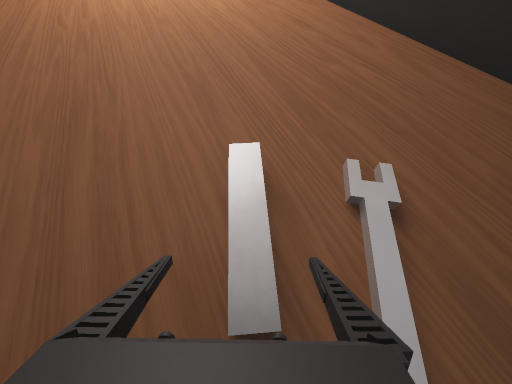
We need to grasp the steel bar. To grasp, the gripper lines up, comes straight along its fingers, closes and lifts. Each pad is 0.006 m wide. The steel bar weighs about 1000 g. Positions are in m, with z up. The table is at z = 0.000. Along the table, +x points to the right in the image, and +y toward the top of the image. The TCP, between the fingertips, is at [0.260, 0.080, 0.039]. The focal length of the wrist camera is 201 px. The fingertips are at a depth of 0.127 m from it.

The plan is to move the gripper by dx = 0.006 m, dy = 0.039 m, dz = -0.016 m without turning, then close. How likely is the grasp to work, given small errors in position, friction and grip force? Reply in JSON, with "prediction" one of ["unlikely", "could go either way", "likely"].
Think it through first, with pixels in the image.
Open fingertips: [197, 215] and [304, 216]
Their height above the table: 0.023 m
Way in: clear.
The fingers overlap it by 0.009 m from their tips.
Width at the pads: 0.031 m
Once gripped, the pads press on it about 5° from head-on.
Weight: about 1000 g
Center of mass: [248, 219]
The pads can hold that.
Answer: {"prediction": "likely"}
